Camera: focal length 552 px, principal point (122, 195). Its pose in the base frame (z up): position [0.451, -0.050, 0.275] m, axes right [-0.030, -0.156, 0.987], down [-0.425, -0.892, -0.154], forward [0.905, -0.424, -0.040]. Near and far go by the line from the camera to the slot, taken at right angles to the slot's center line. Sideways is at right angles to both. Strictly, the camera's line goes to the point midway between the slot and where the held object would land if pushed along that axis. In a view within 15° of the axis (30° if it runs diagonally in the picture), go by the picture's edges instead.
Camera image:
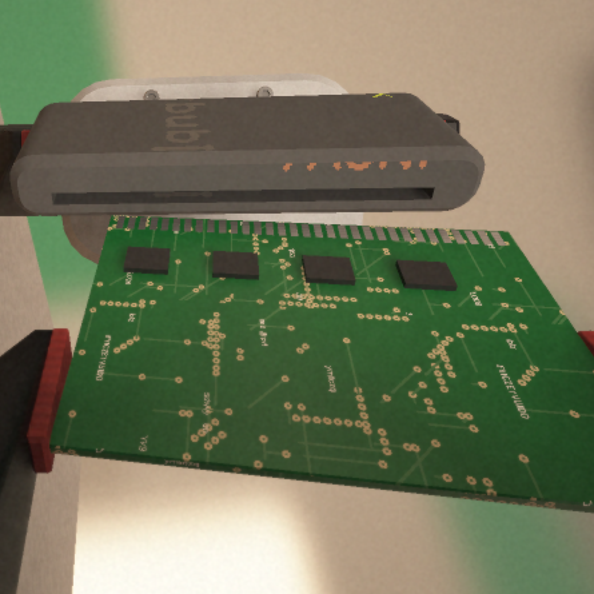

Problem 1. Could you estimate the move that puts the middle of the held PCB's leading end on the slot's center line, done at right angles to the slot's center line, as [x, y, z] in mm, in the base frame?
[0.6, 5.0, -9.8]
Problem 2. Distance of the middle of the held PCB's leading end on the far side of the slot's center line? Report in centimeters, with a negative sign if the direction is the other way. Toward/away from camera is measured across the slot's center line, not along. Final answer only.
0.70
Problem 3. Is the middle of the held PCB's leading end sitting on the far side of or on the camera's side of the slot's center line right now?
Far side
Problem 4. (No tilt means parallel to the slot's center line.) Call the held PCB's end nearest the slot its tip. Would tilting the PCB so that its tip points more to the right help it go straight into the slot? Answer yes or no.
no
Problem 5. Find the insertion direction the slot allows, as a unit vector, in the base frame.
[0.99, 0.08, 0.10]
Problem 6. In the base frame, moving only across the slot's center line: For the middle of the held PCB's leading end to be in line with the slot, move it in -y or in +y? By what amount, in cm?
+y, 0.50 cm
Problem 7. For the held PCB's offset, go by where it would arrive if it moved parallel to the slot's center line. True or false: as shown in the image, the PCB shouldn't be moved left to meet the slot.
False
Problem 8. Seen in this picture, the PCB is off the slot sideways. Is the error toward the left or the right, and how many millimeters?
Toward the right, 8.5 mm
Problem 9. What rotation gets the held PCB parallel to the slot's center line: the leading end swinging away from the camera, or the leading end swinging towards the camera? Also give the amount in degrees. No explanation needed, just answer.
Away, 2°
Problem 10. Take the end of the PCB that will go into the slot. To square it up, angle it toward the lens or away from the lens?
Away from the lens
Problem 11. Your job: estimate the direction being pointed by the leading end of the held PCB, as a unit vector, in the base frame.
[0.97, 0.14, 0.20]
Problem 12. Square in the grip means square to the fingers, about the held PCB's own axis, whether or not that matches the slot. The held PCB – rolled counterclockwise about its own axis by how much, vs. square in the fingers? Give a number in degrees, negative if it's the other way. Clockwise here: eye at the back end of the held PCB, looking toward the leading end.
0
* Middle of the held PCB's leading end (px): (298, 225)
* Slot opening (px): (237, 196)
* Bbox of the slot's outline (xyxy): [53, 187, 432, 204]
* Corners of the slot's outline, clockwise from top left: (53, 193), (432, 187), (429, 199), (55, 204)
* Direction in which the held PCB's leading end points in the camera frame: [0.15, -0.56, 0.81]
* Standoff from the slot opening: 0.39 cm
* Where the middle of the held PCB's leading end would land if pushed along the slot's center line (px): (294, 213)
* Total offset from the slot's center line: 1.10 cm
